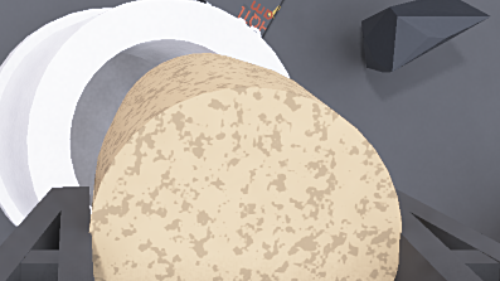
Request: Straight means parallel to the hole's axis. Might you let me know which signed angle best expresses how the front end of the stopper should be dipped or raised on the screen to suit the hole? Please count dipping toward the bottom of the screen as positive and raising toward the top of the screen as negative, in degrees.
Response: +15.5°

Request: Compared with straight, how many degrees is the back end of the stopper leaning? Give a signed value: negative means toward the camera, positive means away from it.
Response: -10.7°
